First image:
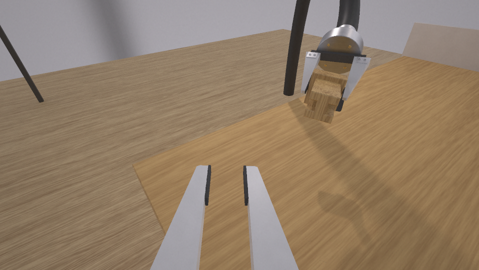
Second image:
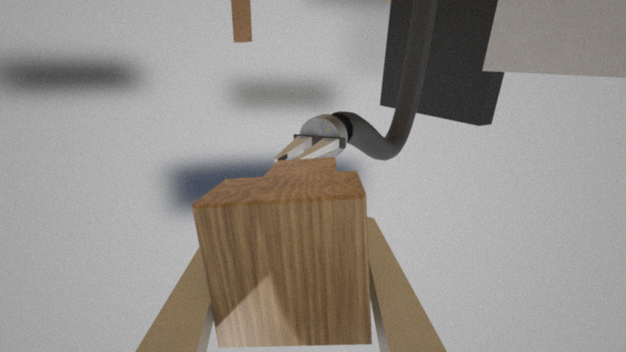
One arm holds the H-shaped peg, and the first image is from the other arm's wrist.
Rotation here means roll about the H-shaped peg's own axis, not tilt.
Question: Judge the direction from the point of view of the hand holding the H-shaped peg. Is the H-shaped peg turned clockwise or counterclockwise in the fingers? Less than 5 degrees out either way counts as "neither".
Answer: counterclockwise
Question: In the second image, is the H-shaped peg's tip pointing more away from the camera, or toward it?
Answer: away
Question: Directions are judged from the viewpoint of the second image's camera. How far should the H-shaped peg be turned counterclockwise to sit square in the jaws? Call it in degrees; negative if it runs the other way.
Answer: -6.5
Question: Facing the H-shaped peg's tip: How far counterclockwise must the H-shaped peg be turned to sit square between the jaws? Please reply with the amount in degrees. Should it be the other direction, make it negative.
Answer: 6.5
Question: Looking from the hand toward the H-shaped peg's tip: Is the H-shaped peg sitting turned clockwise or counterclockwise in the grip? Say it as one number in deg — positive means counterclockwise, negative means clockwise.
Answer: 6.5
